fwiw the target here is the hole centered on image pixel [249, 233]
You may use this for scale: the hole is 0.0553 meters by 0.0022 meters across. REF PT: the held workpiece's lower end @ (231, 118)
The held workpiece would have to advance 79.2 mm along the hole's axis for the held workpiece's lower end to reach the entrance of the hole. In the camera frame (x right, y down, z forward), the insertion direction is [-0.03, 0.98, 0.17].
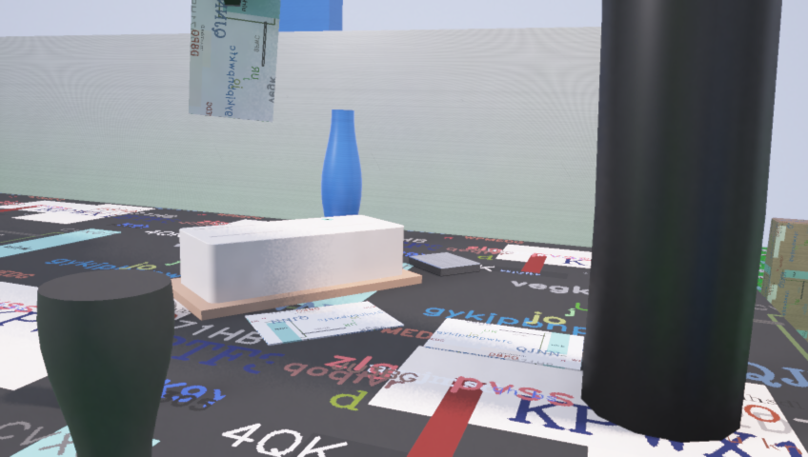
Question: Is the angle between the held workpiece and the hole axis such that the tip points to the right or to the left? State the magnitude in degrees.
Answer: left, 3°
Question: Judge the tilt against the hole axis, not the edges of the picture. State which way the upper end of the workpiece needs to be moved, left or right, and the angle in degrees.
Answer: Left, 3 degrees
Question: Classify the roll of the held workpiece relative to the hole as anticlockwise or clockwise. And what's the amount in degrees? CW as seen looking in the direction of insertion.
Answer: clockwise, 25°
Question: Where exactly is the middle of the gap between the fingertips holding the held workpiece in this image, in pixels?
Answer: (232, 6)
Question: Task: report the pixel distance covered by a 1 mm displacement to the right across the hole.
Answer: 1.5
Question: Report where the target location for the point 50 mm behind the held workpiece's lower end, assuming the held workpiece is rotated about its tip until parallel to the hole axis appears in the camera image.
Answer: (230, 40)
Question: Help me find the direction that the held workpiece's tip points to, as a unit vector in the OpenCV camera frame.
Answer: [-0.13, 0.95, 0.30]
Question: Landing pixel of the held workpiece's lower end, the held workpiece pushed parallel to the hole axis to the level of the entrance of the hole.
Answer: (232, 234)
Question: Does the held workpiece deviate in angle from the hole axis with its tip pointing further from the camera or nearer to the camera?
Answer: further
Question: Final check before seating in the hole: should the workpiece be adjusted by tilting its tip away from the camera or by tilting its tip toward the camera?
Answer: It should be adjusted by tilting its tip 9° toward the camera.
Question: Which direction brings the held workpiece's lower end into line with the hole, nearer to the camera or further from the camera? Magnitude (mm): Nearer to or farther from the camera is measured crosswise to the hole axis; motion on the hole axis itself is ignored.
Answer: Hard to tell from this view: somewhere between 2 mm nearer and 14 mm further. A closer look or another angle would help.
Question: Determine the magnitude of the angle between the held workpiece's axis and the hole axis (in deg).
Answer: 9°
